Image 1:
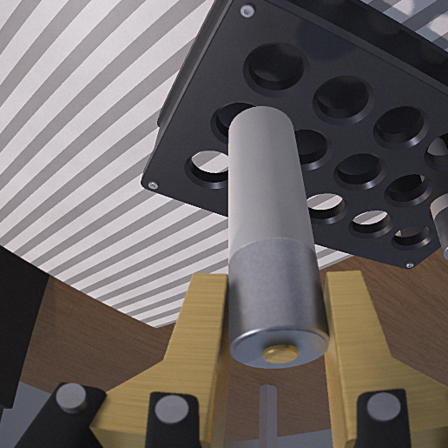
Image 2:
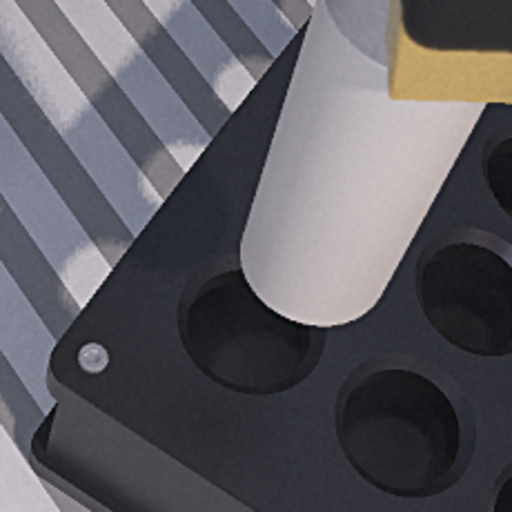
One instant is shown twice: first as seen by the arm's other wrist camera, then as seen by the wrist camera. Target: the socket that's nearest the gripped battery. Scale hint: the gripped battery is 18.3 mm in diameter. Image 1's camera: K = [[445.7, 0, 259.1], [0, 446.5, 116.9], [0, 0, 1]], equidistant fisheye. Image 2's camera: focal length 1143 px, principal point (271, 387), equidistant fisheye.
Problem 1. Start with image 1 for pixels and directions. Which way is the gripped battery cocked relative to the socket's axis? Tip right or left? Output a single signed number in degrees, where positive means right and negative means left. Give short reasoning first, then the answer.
Tip at (261, 132)
50 mm back along its center line: (274, 283)
If it were straight, that would be at (258, 294)
The difference has a component of 16.2 px right
At about 4.95 px/mm, that's 16.2 / 4.95 = 3.3 mm
Its rear end leans asin(3.3 / 50) = 4° that way, so its tip points left
So: -4
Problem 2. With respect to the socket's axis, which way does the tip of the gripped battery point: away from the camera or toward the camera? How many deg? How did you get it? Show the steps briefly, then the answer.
Tip at (261, 132)
50 mm back along its center line: (274, 283)
If it were straight, that would be at (258, 294)
The difference has a component of 9.4 px toward the camera
At about 2.28 px/mm, that's 9.4 / 2.28 = 4.1 mm
Its rear end leans asin(4.1 / 50) = 5° that way, so its tip points away from the camera
So: away, 5°
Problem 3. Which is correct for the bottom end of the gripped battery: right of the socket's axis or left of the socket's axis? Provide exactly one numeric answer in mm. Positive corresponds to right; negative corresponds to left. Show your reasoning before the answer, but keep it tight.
Tip at (261, 132), socket at (276, 71)
Gap along the axis ≈ 30.6 mm
Pushed straight in, it lands at (262, 71)
Its miss has a component of 14.4 px left
Scale that way ≈ 2.99 px/mm
Offset = 14.4 / 2.99 = 4.8 mm
So: -4.8
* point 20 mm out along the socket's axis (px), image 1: (277, 108)
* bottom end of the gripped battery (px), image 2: (314, 260)
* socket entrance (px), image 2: (252, 322)
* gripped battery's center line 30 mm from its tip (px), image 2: (378, 109)
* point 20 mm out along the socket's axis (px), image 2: (290, 262)
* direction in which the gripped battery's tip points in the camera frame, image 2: [-0.18, 0.41, 0.89]
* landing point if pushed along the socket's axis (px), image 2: (252, 352)
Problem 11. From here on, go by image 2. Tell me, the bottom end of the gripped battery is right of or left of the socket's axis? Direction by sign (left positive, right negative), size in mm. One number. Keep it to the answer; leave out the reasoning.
0.1
